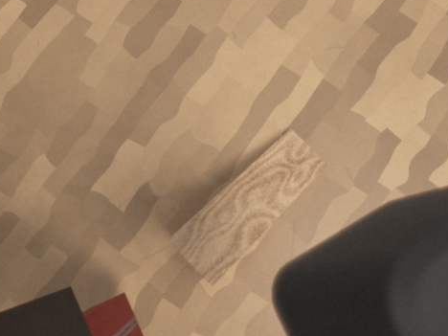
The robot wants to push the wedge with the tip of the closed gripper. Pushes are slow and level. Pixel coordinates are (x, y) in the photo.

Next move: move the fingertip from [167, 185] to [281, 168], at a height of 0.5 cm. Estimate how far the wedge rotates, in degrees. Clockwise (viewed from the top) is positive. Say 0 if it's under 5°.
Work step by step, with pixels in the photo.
In the photo, it goes mostly right.
The center of mass is at [238, 216].
The push's line passes above the center of mass.
Pushing right, above the center of mass, turns it clockwise.
Answer: 27
